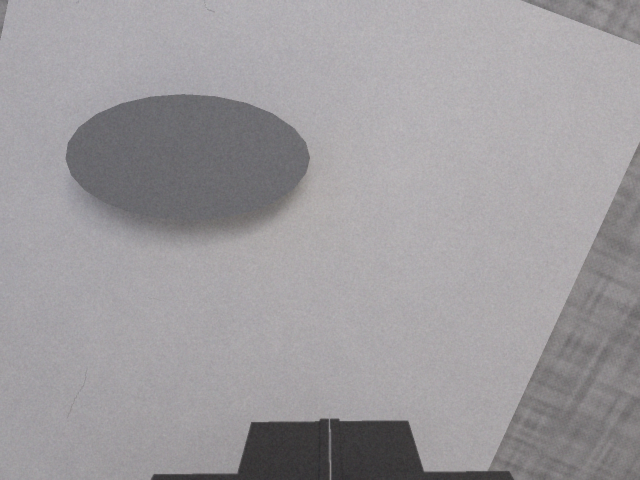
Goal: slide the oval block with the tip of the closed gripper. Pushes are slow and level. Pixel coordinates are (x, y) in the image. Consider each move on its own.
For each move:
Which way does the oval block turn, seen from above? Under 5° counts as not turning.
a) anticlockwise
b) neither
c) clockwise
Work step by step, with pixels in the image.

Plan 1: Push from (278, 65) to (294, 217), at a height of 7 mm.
Center of mass: (192, 158)
Looking along the push, its line passes 44 mm left of the center of mass.
Pushing on the left turns it clockwise.
Answer: c

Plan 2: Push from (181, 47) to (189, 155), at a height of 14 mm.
Center of mass: (192, 158)
The line of the push goes through the center of mass.
That leaves almost no lever to turn it.
Answer: b

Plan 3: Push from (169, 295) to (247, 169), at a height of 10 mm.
Center of mass: (192, 158)
Looking along the push, its line passes 24 mm right of the center of mass.
Pushing on the right turns it counterclockwise.
Answer: a

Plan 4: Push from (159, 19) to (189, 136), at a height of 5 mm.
Center of mass: (192, 158)
The line of the push goes through the center of mass.
That leaves almost no lever to turn it.
Answer: b

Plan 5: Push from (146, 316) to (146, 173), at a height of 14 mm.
Center of mass: (192, 158)
Looking along the push, its line passes 19 mm left of the center of mass.
Pushing on the left turns it clockwise.
Answer: c
